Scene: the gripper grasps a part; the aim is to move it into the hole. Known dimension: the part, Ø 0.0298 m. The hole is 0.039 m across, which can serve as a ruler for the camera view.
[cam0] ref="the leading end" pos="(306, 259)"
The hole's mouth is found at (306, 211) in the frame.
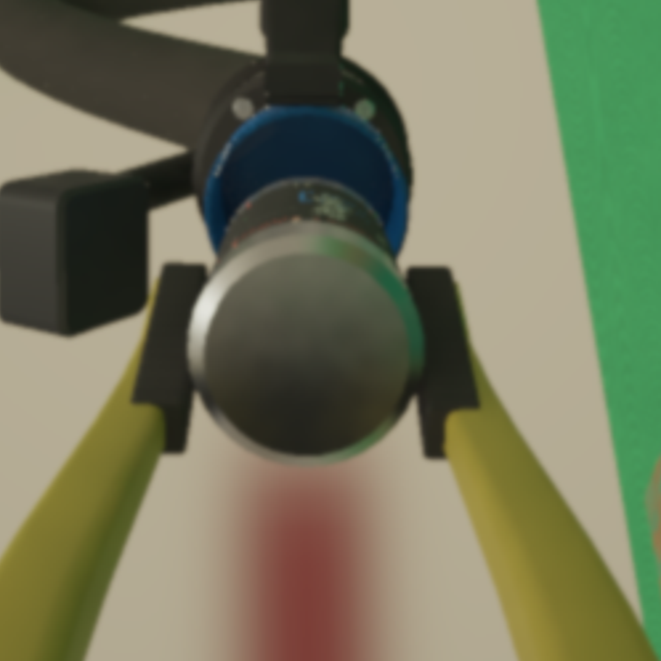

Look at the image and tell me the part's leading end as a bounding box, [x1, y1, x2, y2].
[234, 187, 378, 330]

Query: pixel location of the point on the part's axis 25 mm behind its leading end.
(306, 289)

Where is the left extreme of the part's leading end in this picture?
(233, 259)

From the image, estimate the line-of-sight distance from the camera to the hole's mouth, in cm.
24.8 cm

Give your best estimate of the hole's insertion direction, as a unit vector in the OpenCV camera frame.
[0.02, -0.05, 1.00]

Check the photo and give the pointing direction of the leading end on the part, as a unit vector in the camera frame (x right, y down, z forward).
[0.02, -0.05, 1.00]

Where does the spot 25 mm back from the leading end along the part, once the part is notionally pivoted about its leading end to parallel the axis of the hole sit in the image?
(305, 289)

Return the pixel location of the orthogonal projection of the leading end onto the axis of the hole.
(306, 235)

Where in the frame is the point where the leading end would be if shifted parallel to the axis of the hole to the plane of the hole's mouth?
(306, 232)

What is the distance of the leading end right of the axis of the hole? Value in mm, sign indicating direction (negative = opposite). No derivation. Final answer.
0

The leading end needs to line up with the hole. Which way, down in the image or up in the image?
up

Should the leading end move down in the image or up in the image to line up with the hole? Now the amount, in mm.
up, 4 mm
